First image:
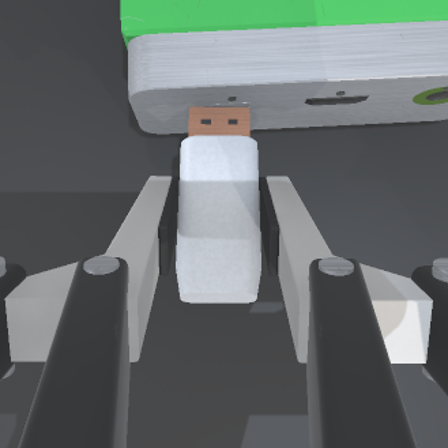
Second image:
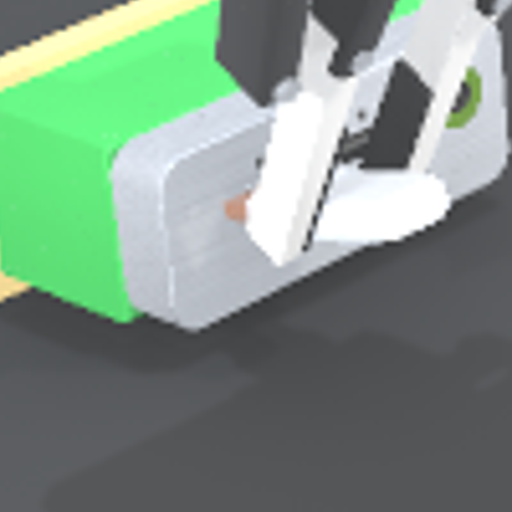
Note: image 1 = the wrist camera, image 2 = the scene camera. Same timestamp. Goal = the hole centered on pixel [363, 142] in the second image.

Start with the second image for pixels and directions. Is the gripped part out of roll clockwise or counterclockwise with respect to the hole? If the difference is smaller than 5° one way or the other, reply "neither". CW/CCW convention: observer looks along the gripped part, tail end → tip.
neither

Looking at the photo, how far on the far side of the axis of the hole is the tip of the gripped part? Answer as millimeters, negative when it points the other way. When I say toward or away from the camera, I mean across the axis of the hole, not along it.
-22.4

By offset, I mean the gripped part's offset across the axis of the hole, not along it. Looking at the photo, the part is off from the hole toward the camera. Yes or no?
Yes

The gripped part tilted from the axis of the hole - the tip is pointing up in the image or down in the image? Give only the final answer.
Down

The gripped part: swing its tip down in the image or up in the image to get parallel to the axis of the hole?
Up

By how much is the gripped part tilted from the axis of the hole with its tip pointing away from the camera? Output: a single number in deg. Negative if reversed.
11

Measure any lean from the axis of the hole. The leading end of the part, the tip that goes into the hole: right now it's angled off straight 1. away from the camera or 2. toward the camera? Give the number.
1
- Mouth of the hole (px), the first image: [335, 100]
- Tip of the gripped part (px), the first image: [219, 111]
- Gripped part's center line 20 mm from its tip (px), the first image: [219, 187]
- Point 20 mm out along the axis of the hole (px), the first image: [344, 183]
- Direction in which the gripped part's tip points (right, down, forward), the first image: [0.01, -0.87, 0.49]
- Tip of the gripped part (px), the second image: [255, 201]
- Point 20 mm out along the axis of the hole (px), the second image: [441, 168]
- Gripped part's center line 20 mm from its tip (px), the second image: [323, 204]
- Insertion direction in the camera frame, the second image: [-0.72, -0.27, 0.64]
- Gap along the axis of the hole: 1.0 mm
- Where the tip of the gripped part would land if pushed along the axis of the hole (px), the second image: [251, 199]
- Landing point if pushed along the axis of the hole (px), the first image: [219, 107]
